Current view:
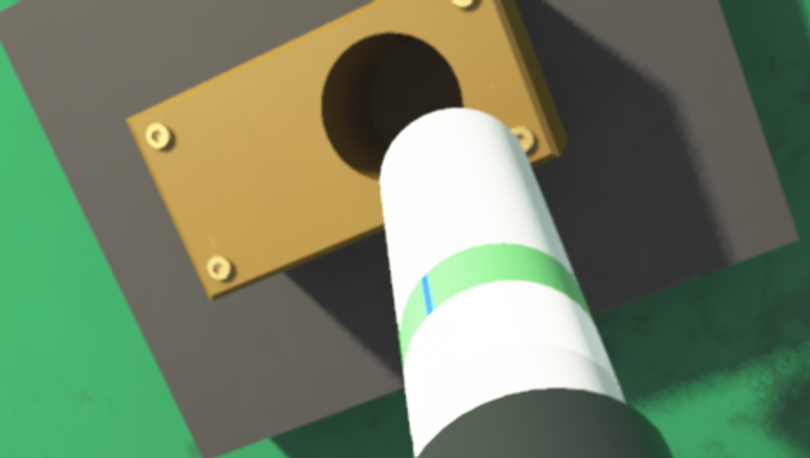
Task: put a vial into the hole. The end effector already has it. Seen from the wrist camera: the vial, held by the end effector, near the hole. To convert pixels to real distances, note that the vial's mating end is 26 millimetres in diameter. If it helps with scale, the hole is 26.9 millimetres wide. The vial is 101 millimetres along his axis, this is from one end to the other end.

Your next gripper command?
Swing the vial's tail end 13.4 degrees left and 18.4 degrees up in the image, pivoting on its tip. Shift the vial 13.5 mm left and 11.3 mm up in the image. Then slide it straight in.
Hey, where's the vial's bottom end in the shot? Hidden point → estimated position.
(454, 178)
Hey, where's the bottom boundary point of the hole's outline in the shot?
(392, 182)
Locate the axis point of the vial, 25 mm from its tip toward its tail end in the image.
(471, 244)
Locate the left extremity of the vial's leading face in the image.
(388, 184)
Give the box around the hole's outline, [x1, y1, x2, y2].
[320, 32, 463, 182]
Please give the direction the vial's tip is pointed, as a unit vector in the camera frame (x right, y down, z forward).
[-0.08, -0.58, 0.81]
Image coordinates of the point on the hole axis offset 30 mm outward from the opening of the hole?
(356, 115)
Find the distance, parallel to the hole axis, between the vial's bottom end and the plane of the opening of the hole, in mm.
Hard to tell from nearly end-on: about 0 to 20 mm. A side view would help.
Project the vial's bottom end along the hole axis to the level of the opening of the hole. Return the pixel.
(463, 172)
